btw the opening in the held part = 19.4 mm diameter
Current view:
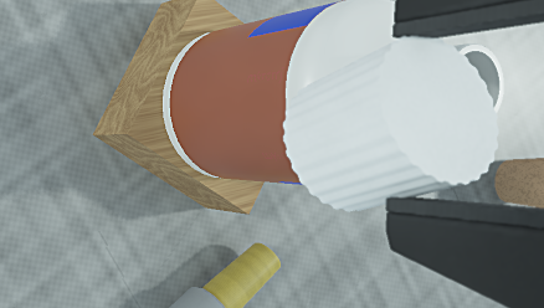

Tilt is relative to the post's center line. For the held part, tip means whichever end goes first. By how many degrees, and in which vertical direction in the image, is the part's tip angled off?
16° down
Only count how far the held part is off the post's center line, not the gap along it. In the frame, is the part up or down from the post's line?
It's down from the line in the frame.
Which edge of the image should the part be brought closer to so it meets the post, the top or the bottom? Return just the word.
top
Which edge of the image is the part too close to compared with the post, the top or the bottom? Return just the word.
bottom
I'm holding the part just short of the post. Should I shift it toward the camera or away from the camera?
I should shift it away from the camera.
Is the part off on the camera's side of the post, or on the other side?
the camera's side
